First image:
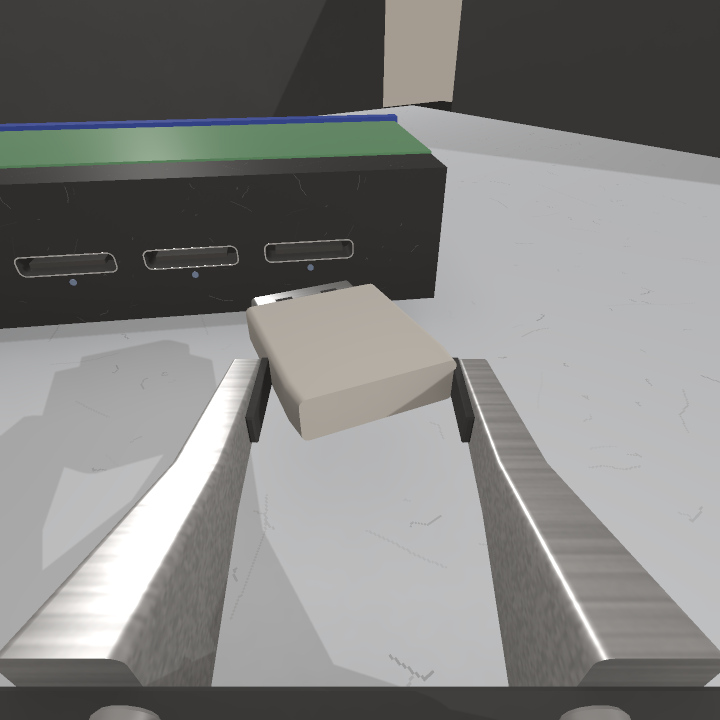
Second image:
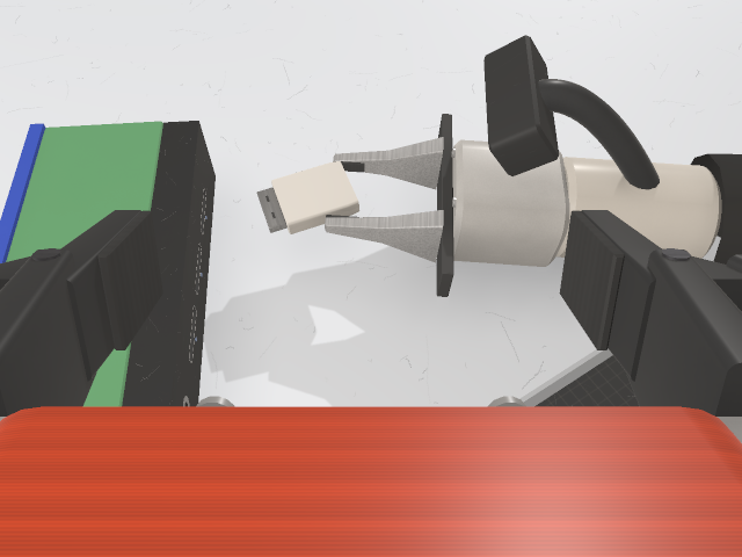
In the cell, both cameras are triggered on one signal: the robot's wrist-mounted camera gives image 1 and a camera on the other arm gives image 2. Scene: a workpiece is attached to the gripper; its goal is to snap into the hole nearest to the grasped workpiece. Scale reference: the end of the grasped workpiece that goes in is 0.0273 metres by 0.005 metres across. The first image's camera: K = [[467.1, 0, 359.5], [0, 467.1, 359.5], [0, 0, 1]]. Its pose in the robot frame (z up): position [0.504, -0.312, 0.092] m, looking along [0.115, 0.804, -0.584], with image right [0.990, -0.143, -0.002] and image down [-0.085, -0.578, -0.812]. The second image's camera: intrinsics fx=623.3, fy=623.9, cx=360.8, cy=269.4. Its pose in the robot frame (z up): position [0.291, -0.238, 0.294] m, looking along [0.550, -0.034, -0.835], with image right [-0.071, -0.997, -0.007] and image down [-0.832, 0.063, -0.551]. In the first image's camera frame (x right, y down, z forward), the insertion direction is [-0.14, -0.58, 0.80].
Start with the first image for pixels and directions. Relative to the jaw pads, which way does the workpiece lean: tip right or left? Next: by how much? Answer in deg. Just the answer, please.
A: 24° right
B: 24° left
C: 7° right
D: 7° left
B
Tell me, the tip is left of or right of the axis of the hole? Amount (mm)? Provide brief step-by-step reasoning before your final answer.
Tip at [302, 297], hole at [309, 250]
Gap along the axis ≈ 32.4 mm
Pushed straight in, it lands at [297, 250]
Its miss has a component of 11.5 px left
Scale that way ≈ 3.1 px/mm
Offset = 11.5 / 3.1 = 3.7 mm
Answer: 3.7 mm left
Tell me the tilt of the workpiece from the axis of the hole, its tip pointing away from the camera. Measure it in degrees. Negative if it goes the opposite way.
2
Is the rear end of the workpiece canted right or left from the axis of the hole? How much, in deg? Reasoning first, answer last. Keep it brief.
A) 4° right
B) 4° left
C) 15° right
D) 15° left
Tip at [302, 297]
30 mm back along its center line: [344, 350]
If it were straight, that would be at [308, 362]
The difference has a component of 37.0 px right
At about 4.61 px/mm, that's 37.0 / 4.61 = 8.0 mm
Its rear end leans asin(8.0 / 30) = 15° that way, so its tip points left
Answer: C
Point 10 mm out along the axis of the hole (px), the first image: [311, 263]
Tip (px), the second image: [263, 212]
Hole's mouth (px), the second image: [203, 211]
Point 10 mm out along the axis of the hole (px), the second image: [222, 210]
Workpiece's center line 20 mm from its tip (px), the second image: [299, 201]
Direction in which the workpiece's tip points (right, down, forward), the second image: [-0.94, 0.31, -0.14]
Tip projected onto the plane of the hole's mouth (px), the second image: [202, 216]
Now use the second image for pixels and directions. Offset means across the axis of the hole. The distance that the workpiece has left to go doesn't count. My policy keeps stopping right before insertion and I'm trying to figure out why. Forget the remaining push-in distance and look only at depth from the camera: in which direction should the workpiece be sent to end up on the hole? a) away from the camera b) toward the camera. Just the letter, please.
a
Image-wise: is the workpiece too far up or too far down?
Too far down
